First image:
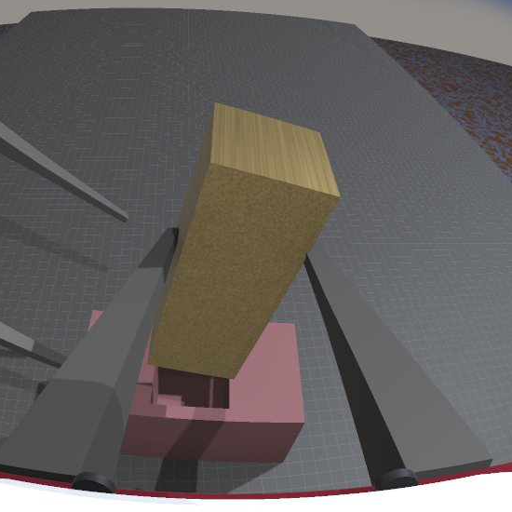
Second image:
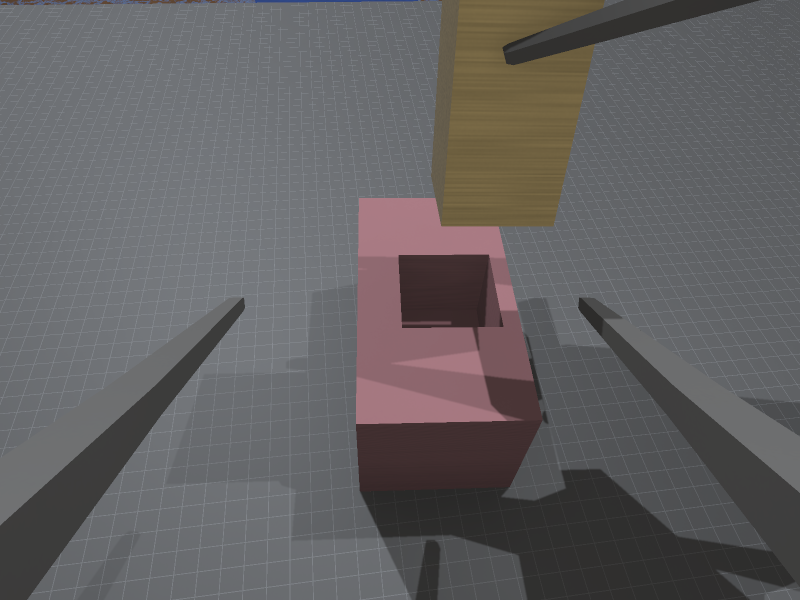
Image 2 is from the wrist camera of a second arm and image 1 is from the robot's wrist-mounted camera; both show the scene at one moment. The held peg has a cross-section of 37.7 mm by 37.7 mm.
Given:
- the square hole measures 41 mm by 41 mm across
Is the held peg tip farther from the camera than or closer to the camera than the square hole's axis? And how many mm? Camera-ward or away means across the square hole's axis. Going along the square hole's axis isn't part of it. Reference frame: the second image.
farther, 2.5 mm
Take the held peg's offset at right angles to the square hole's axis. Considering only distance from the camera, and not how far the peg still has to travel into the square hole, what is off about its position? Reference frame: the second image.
It is too far from the camera
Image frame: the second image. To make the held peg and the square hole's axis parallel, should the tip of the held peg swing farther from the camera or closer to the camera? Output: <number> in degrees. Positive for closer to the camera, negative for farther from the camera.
-11
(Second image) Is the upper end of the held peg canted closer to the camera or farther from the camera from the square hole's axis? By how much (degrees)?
farther, 11 degrees
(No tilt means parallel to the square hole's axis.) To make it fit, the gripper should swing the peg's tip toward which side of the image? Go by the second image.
Left
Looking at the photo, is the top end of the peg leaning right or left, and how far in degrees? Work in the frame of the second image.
Left, 3°
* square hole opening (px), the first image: (191, 373)
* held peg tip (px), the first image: (193, 336)
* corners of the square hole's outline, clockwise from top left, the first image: (157, 340), (229, 344), (229, 408), (150, 403)
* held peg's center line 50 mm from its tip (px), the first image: (225, 260)
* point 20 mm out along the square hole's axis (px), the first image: (192, 353)
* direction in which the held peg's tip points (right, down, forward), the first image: [-0.29, 0.72, 0.63]
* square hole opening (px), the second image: (448, 289)
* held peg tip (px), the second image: (488, 199)
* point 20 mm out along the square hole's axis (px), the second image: (453, 255)
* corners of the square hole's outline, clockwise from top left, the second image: (398, 254), (489, 254), (503, 326), (402, 328)
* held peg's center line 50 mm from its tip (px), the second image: (508, 50)
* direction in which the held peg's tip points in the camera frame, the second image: [-0.03, 0.78, 0.62]
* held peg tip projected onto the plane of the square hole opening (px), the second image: (470, 288)
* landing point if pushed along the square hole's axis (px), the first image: (191, 388)
